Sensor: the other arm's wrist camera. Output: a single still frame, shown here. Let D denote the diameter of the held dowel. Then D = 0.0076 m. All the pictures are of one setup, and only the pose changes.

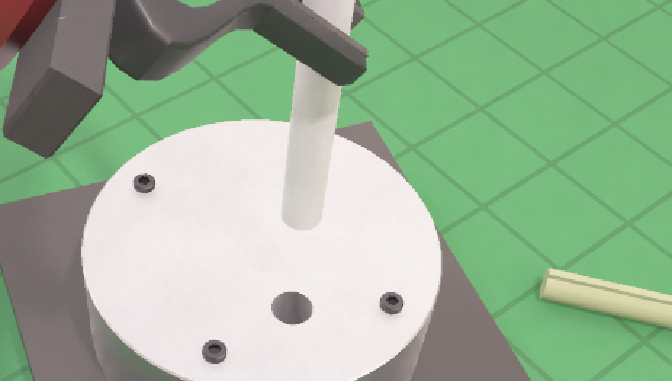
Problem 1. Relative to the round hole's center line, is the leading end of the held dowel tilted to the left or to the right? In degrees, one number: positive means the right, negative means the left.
-0.2
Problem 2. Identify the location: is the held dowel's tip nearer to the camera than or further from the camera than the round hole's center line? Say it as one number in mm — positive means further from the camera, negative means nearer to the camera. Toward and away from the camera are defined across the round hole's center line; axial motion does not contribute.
2.8
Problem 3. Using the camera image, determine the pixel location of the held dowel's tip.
[301, 215]
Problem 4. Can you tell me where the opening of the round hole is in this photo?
[292, 308]
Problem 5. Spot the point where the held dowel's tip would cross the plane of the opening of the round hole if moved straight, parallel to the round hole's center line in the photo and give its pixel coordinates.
[291, 296]

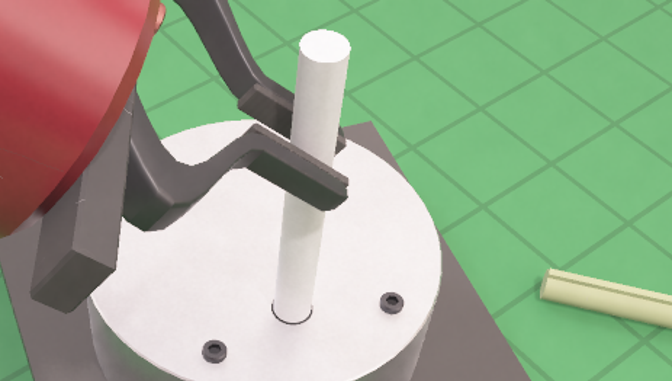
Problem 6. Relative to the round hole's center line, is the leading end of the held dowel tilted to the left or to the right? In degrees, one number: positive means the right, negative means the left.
0.0
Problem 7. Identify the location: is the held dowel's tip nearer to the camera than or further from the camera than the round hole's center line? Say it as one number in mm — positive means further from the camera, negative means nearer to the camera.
0.0
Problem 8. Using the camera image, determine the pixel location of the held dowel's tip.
[292, 307]
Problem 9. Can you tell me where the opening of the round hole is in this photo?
[292, 308]
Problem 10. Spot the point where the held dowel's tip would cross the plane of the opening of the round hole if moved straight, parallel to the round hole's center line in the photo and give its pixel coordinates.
[292, 308]

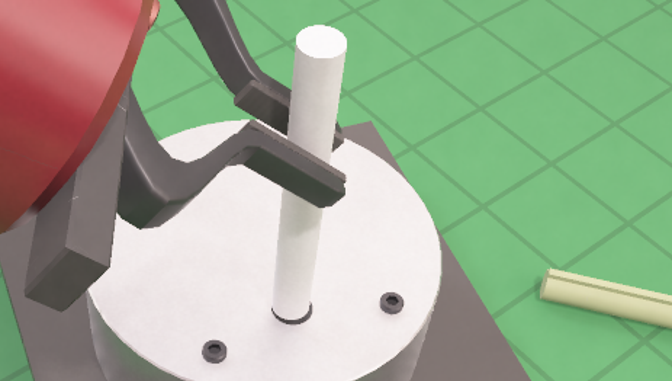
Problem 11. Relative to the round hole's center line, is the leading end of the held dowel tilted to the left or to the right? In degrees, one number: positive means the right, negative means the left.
0.2
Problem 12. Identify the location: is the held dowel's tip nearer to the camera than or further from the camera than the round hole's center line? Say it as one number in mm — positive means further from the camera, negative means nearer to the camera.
-0.1
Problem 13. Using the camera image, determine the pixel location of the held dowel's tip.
[290, 304]
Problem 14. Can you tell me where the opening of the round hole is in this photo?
[292, 308]
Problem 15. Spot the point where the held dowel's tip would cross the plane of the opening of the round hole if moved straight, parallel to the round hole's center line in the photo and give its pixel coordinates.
[290, 308]

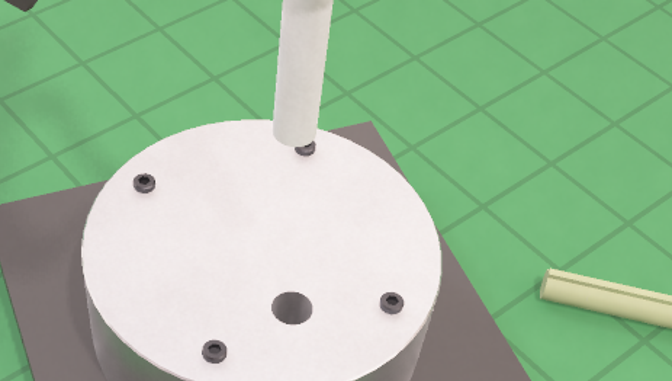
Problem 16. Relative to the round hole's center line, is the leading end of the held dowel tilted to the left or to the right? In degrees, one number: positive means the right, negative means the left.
0.0
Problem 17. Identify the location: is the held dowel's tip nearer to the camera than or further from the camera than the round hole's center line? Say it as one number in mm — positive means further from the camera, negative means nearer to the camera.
6.6
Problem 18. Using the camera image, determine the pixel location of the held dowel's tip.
[294, 131]
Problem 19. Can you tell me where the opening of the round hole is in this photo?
[292, 308]
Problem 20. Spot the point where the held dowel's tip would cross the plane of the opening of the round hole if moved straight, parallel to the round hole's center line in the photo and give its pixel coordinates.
[278, 280]

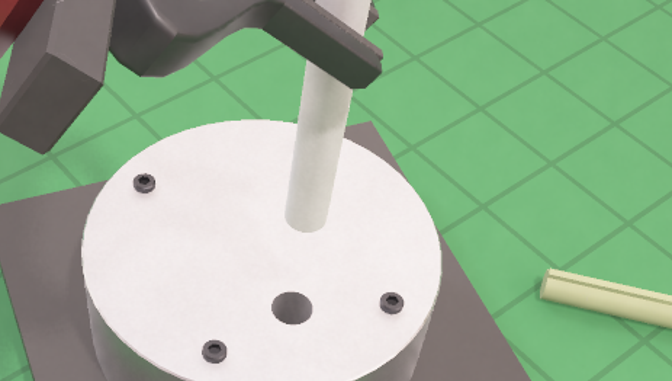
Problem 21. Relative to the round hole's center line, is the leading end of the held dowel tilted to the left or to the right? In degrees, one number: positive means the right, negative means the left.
-1.7
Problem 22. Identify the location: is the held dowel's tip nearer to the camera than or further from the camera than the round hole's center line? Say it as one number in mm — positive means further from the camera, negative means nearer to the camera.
-1.8
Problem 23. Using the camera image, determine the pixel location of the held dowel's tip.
[305, 216]
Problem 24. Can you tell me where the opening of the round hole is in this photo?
[292, 308]
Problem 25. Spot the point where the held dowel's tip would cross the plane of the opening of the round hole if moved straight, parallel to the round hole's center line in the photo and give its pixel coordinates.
[292, 315]

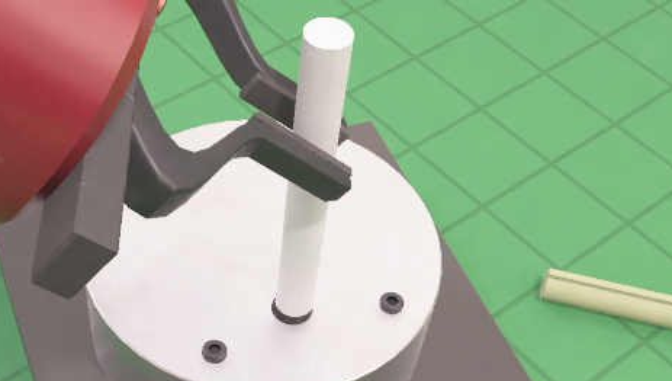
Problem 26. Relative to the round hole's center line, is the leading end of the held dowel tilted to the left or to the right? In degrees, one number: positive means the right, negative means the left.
0.0
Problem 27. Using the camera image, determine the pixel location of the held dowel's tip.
[294, 301]
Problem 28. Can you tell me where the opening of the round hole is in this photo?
[292, 308]
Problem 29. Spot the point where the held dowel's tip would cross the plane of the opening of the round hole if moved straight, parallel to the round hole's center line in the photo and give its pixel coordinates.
[293, 308]

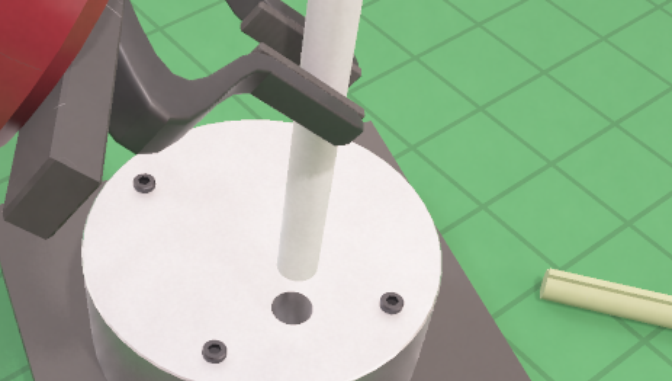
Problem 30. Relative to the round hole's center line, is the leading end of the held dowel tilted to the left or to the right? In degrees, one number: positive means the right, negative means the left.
-0.6
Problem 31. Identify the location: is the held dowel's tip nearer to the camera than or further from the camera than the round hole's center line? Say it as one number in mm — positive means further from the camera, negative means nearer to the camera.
-4.2
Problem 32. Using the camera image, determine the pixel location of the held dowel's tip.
[297, 265]
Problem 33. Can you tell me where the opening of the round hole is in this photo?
[292, 308]
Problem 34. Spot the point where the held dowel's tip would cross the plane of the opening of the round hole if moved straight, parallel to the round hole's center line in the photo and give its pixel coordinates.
[289, 324]

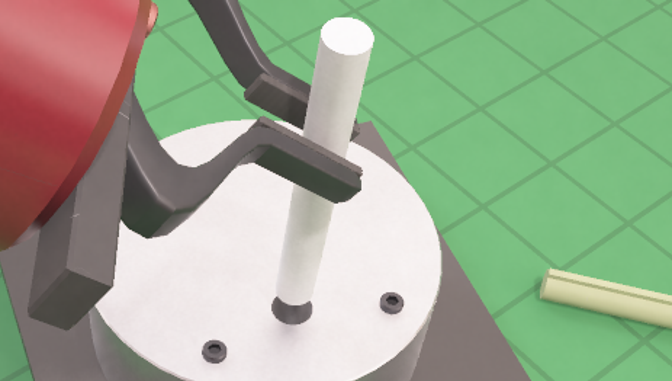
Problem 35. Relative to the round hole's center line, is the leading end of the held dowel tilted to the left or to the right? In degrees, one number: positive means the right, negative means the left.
-2.7
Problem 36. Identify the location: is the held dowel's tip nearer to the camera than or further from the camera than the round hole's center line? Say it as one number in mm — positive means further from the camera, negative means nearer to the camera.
0.0
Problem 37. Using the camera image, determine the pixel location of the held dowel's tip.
[294, 289]
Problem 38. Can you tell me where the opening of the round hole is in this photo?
[292, 308]
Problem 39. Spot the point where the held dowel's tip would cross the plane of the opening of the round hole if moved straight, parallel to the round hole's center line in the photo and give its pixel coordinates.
[291, 308]
